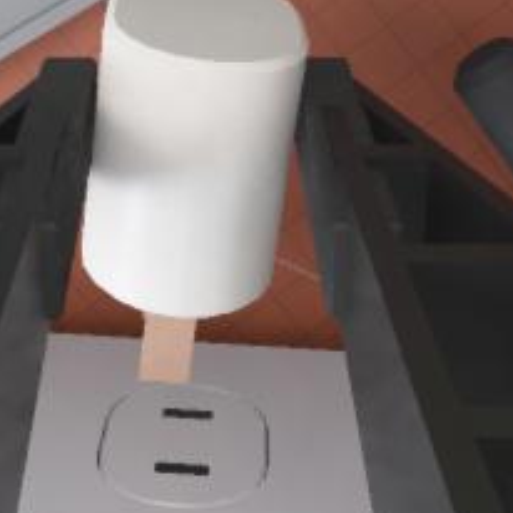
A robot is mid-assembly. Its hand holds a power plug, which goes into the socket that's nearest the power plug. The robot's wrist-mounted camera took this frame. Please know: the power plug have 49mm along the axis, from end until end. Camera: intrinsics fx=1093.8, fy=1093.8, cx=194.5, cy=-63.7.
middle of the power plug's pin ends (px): (164, 348)
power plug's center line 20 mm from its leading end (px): (181, 218)
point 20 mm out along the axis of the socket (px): (190, 299)
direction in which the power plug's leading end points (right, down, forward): [-0.12, 0.95, 0.29]
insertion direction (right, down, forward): [-0.04, 0.99, 0.13]
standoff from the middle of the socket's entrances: 12.3 mm
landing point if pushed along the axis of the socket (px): (161, 433)

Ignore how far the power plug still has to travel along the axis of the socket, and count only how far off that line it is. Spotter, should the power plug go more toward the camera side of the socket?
Yes

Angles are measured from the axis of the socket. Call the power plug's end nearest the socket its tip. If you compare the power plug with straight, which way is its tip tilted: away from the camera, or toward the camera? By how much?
Away from the camera, 9 degrees

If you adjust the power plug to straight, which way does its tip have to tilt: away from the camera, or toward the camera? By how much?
Toward the camera, 9 degrees

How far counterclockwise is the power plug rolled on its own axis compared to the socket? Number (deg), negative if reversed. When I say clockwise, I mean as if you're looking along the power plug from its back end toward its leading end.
4

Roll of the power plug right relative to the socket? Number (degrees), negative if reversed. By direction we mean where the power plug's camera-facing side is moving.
4

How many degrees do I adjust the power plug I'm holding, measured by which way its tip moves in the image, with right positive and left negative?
5°
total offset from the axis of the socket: 3.5 mm
